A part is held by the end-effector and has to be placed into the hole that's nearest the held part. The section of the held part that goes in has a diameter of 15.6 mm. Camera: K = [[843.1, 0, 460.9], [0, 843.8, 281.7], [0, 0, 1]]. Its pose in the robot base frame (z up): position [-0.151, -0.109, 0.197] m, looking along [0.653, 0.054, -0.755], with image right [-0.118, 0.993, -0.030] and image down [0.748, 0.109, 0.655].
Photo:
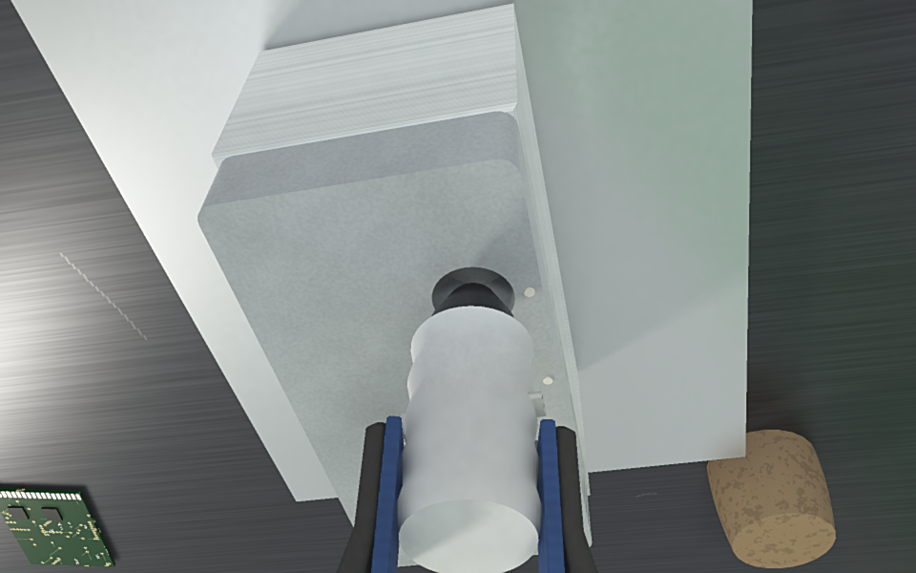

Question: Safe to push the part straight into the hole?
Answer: Yes. It's lined up and straight, so slide it straight in.
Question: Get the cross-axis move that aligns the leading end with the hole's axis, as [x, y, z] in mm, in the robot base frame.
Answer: [0.0, 0.0, 0.0]
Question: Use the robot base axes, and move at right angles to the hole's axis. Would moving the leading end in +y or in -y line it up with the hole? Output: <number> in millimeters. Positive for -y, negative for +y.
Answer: 0.0
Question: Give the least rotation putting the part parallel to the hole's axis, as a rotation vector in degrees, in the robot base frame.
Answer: [0, 0, 0]
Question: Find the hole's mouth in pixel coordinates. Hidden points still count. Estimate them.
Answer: (473, 299)
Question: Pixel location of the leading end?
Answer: (473, 299)
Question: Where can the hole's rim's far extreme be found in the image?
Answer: (472, 328)
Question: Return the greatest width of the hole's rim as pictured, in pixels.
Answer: 83 px
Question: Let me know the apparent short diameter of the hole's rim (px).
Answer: 62 px
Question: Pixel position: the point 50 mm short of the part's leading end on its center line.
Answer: (468, 531)
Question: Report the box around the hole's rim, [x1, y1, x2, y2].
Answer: [432, 267, 515, 328]
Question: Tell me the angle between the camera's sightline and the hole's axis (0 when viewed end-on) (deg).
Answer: 42°
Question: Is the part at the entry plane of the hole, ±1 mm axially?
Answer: Yes
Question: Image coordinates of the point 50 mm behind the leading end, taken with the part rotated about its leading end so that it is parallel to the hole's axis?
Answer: (466, 531)
